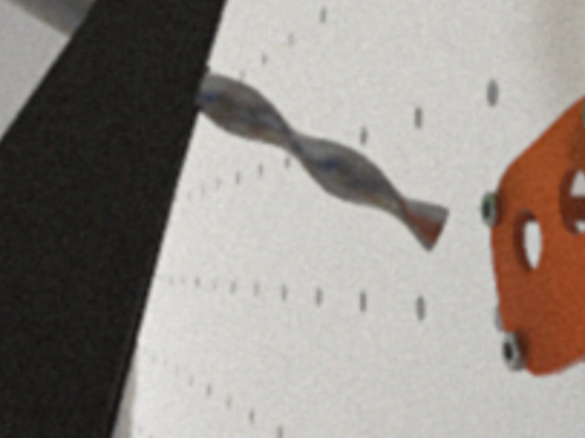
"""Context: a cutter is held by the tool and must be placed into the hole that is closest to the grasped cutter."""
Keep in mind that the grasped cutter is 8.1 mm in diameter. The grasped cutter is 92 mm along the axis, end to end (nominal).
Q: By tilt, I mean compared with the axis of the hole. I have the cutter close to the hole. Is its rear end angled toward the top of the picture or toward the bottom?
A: Top
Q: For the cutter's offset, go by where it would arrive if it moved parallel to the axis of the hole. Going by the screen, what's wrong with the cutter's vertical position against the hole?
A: It's high
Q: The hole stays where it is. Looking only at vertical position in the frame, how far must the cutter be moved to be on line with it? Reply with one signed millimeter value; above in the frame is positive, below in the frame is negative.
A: -2 mm
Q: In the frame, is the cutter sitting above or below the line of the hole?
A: Above
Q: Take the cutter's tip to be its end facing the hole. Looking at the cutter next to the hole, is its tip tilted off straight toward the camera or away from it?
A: Its tip is tilted off toward the camera.
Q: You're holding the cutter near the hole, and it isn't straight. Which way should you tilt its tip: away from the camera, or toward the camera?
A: away
